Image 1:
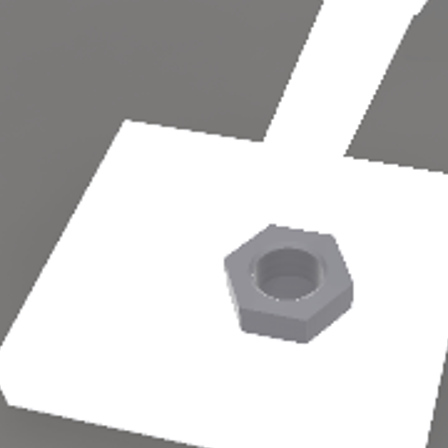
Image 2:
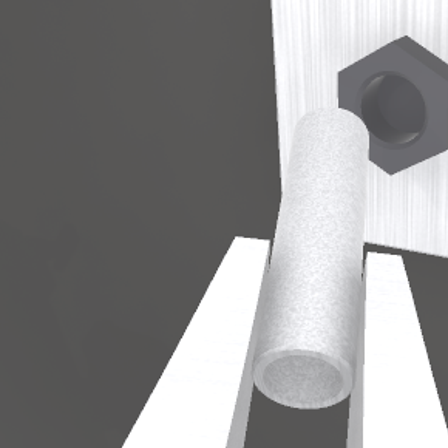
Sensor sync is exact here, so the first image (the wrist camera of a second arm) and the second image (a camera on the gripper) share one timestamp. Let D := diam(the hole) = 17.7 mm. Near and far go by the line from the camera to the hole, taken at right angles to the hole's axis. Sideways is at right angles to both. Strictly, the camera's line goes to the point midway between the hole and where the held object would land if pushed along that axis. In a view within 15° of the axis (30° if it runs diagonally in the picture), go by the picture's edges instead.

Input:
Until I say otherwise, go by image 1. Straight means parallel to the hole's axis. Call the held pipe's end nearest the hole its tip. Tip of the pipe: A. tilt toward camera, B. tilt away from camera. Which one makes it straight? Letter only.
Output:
B
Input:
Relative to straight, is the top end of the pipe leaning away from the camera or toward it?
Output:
It leans 16.5 degrees away from the camera.
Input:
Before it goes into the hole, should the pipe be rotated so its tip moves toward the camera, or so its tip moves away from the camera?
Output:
It should be rotated so its tip moves away from the camera.
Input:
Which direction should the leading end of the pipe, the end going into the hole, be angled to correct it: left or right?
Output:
right
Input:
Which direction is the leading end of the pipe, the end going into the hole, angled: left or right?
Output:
left
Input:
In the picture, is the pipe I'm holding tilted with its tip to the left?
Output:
Yes
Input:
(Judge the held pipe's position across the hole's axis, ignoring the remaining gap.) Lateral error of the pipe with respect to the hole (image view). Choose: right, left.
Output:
Left
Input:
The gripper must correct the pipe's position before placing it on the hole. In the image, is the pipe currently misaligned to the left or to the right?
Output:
To the left
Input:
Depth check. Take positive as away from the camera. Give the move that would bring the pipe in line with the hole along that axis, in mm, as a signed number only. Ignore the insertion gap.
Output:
+2.4
